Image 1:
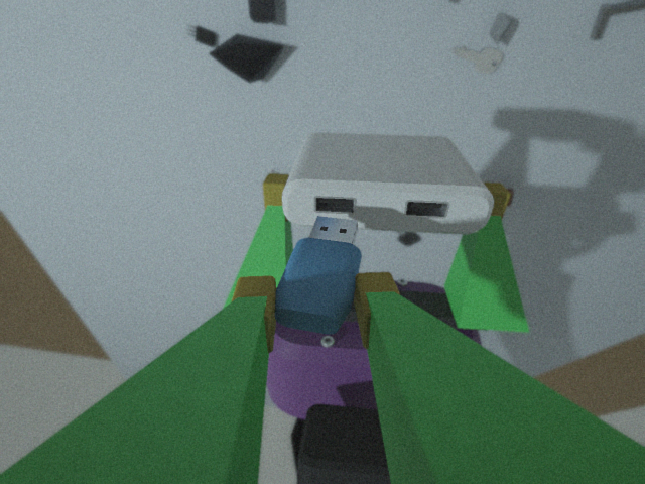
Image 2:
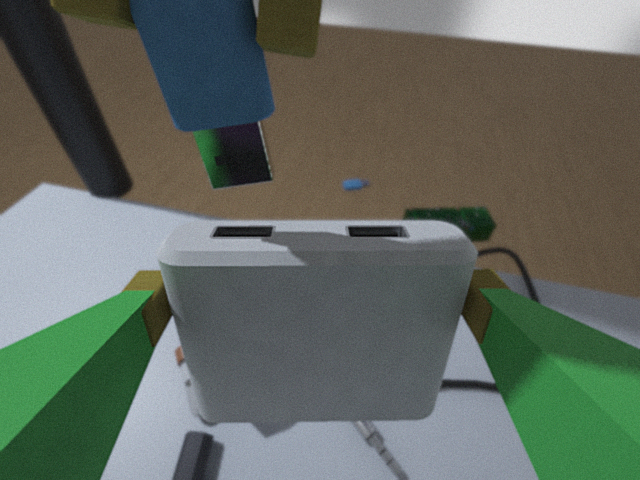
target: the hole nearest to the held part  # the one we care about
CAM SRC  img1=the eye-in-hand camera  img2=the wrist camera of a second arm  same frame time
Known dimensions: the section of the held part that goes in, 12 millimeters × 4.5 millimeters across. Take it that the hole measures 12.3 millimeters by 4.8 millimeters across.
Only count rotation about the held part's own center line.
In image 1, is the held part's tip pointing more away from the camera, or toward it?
Away

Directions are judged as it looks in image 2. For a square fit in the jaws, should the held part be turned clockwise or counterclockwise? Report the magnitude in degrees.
Clockwise, 2°
